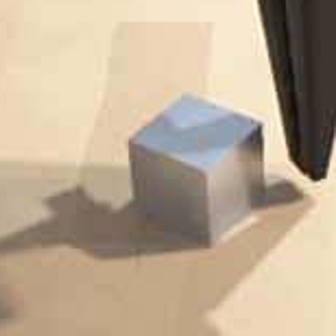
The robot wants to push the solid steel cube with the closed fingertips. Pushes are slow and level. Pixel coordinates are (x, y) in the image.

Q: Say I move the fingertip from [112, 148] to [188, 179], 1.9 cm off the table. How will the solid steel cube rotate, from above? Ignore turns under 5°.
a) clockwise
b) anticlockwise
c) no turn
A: b
